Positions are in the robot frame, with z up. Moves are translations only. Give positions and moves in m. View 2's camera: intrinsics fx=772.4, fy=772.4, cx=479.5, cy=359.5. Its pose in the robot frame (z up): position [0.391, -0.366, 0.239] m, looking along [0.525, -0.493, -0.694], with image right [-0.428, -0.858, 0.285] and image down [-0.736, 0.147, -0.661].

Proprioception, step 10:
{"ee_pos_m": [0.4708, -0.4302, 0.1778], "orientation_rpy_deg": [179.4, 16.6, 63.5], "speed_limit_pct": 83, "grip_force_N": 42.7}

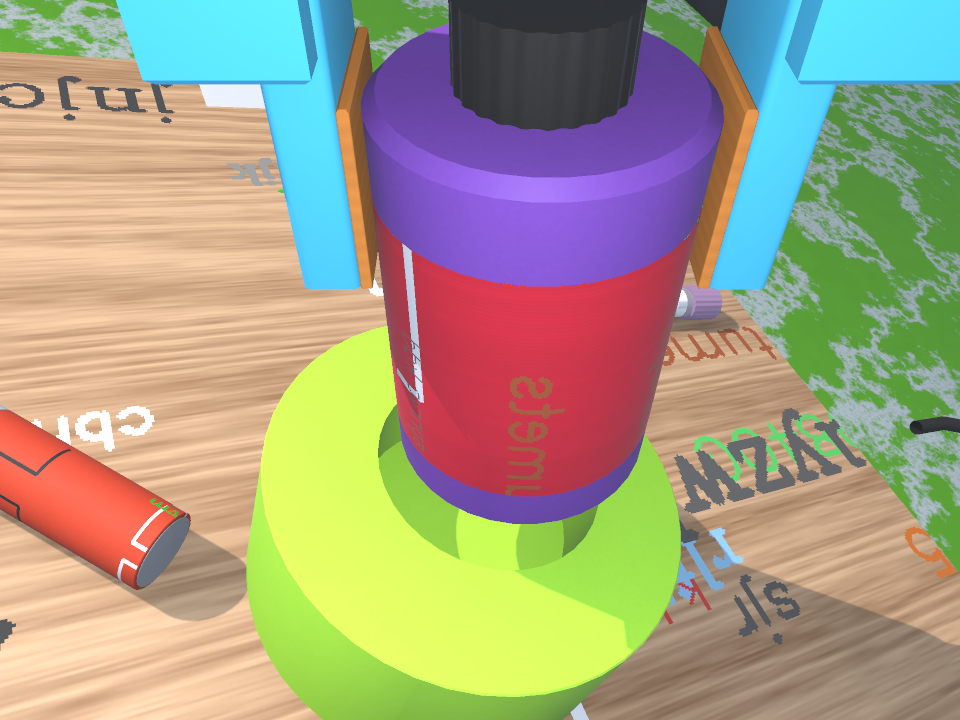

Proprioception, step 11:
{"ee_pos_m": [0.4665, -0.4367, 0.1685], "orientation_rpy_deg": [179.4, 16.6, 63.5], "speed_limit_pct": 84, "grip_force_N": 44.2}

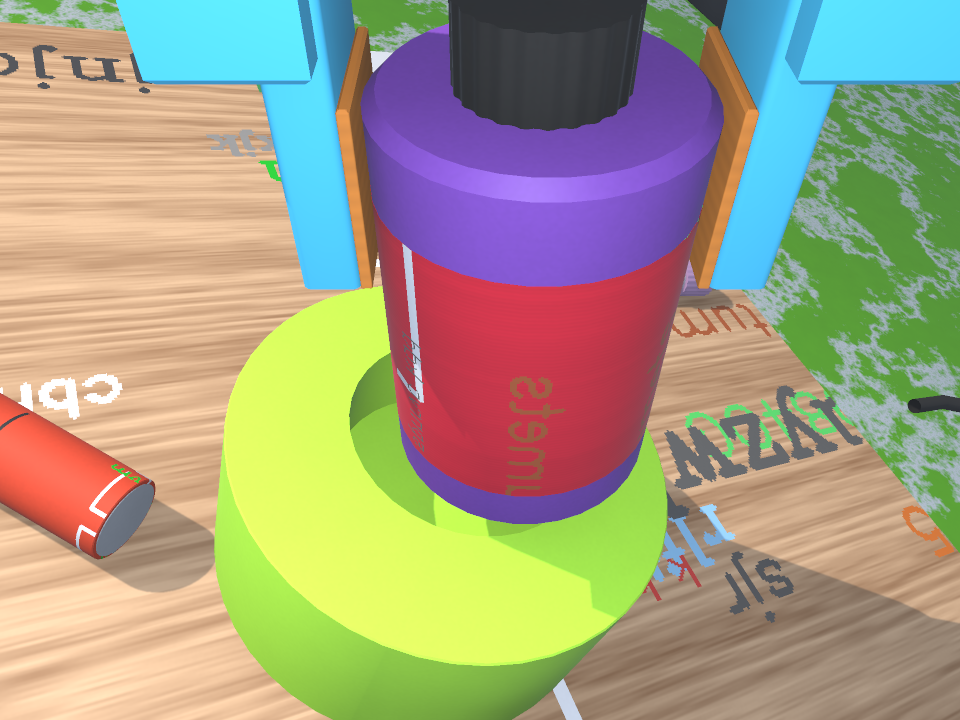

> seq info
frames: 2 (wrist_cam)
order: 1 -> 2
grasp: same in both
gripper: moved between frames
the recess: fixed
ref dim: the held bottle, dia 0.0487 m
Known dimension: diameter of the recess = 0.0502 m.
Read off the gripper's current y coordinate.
-0.4367
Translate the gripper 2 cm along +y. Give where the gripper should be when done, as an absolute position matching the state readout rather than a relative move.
[0.4665, -0.4167, 0.1685]
